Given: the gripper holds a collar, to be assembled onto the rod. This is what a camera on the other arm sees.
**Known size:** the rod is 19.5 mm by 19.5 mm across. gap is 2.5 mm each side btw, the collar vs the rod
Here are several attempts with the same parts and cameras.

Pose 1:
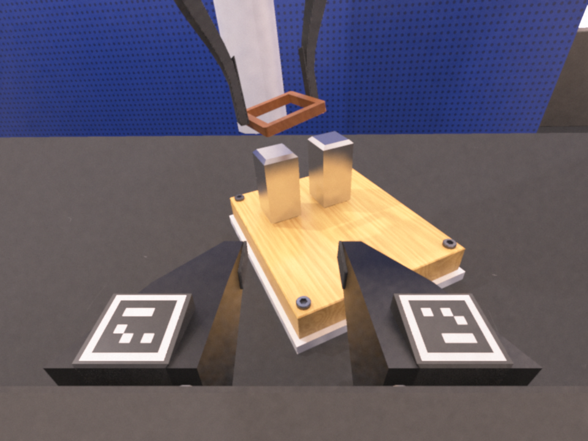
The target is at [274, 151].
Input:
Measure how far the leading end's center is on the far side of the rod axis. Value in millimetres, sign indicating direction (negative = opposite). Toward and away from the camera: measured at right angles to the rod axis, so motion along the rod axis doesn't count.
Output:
-14.7

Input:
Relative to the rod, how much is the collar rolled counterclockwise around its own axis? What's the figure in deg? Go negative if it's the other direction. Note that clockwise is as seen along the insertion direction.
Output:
+6

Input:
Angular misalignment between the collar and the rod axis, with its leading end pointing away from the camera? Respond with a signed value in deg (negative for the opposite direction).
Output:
+2

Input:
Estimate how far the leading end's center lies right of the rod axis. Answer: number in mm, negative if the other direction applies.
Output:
+5.1

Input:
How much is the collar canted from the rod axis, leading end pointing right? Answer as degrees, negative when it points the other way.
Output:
+9

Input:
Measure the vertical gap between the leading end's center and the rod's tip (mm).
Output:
23.1 mm

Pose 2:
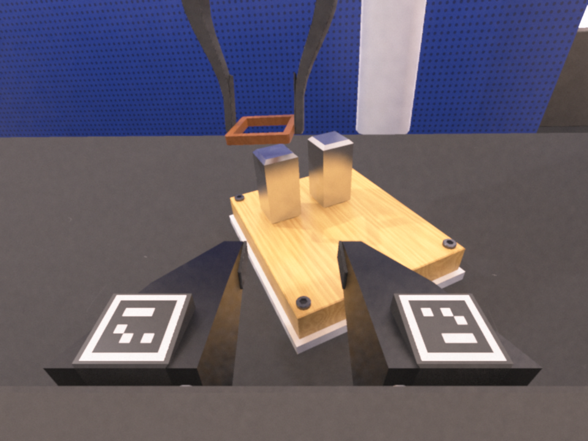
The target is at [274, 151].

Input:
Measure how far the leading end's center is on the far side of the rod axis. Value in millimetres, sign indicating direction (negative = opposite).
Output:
-5.9

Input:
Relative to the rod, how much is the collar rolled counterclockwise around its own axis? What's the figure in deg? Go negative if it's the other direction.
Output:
-33

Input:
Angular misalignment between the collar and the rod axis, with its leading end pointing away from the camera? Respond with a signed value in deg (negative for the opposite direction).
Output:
-2

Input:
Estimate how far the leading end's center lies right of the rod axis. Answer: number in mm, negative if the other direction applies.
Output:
-4.0

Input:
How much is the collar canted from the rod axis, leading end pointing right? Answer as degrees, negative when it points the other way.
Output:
+1

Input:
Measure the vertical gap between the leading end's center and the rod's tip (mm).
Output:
12.6 mm

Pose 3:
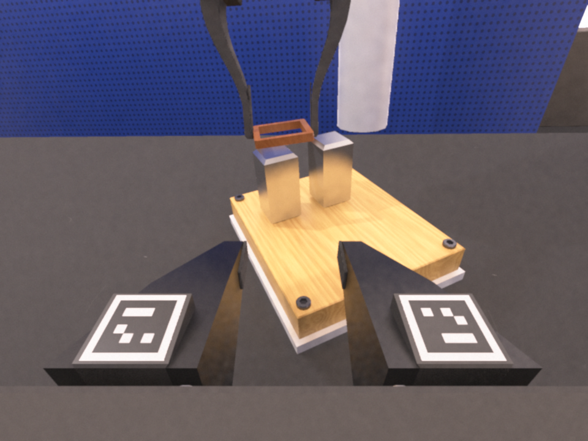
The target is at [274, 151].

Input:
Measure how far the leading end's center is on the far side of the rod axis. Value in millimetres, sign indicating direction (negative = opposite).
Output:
+8.7

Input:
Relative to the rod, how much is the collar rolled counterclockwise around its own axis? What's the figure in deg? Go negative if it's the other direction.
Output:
-16

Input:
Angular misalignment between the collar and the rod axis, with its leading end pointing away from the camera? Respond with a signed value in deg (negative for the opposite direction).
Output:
-5

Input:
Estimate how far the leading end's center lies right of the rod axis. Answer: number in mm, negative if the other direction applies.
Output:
+5.1

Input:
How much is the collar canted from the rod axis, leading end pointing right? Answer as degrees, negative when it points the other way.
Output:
+2

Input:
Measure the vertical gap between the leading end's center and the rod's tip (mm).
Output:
4.3 mm
